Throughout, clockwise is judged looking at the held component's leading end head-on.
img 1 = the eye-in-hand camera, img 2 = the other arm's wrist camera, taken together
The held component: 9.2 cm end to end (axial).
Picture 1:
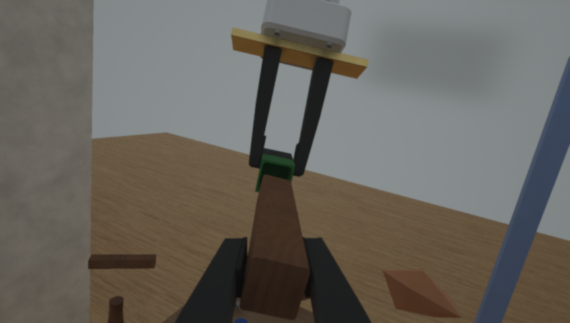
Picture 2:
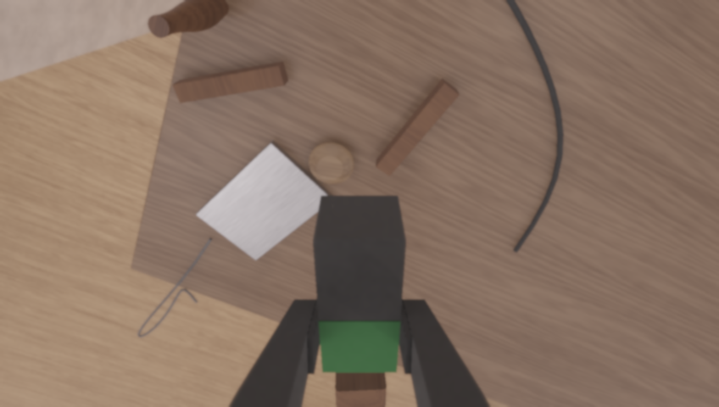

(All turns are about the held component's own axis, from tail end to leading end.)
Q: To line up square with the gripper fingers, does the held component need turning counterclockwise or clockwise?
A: Clockwise

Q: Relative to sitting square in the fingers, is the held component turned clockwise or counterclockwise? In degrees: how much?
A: Counterclockwise, 15 deg

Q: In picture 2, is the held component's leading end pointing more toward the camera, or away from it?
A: Toward

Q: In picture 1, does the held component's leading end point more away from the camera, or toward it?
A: Away
